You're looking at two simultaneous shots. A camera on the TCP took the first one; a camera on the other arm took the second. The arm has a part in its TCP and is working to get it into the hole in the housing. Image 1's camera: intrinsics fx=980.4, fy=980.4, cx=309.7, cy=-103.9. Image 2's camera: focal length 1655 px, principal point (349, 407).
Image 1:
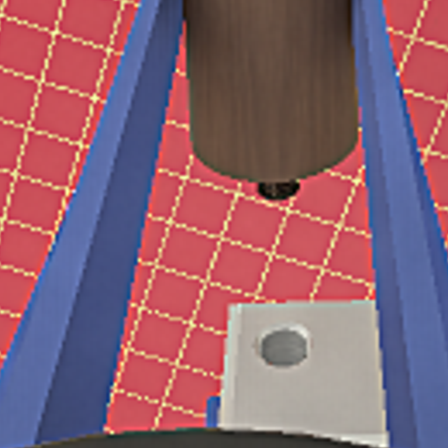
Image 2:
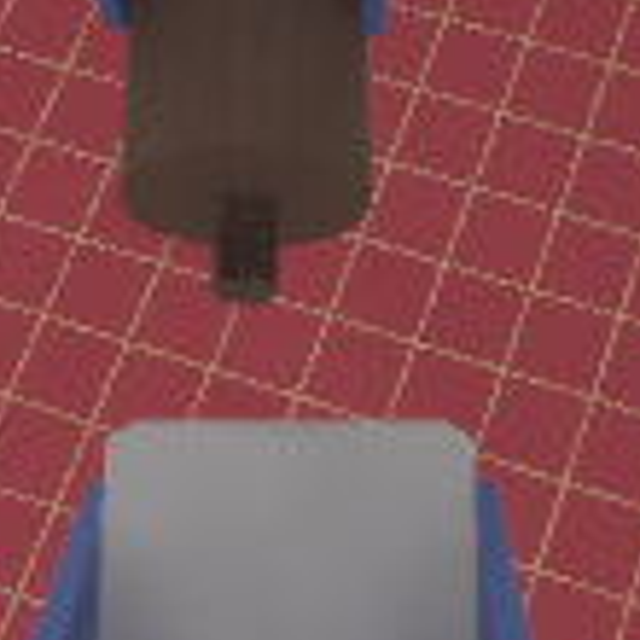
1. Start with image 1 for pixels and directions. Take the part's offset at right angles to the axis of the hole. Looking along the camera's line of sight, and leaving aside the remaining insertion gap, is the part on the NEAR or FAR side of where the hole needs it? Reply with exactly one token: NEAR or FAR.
FAR
